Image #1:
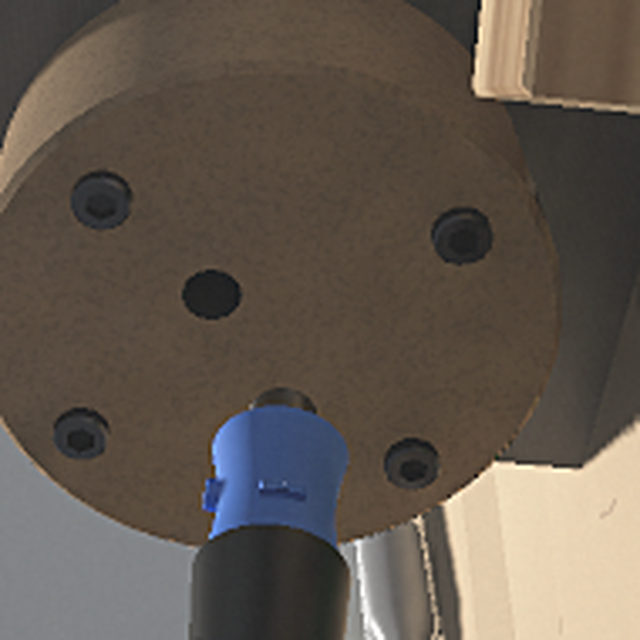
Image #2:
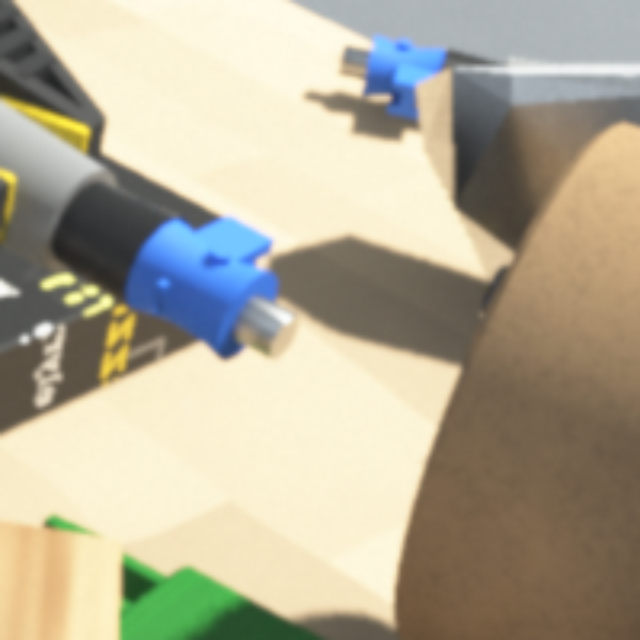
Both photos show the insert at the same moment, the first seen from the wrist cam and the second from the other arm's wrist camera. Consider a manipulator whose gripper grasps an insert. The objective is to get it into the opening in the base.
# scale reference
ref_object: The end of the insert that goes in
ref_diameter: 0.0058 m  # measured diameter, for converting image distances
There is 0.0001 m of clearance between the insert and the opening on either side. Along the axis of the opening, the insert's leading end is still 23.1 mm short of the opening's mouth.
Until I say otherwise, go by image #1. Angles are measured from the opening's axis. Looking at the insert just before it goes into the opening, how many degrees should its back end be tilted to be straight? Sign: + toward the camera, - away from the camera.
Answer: +7°
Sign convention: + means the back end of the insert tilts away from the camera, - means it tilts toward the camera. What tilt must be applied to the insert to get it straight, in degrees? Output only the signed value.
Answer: -7
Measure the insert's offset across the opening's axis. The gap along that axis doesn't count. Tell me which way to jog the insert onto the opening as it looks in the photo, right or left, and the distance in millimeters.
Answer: Left, 6 millimeters
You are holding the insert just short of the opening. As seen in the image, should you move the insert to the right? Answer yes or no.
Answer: No
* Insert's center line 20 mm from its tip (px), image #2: (140, 255)
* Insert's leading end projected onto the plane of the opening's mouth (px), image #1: (276, 264)
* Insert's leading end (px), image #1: (283, 410)
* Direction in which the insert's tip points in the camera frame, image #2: [0.71, 0.46, -0.53]
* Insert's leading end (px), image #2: (285, 338)
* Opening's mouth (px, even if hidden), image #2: (513, 356)
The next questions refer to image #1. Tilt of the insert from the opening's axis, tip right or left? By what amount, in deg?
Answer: Right, 5°
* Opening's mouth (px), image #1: (211, 295)
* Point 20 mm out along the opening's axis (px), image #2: (338, 288)
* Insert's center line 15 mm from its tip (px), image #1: (273, 549)
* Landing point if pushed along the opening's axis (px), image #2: (485, 419)
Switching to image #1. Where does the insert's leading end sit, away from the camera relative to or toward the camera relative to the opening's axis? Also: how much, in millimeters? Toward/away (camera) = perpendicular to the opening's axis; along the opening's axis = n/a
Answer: Toward, 4 mm
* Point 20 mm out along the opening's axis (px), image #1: (209, 421)
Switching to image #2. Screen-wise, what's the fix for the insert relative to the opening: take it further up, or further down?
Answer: Take it further up on the screen.
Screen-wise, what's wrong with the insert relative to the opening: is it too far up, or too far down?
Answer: It's too far down on the screen.
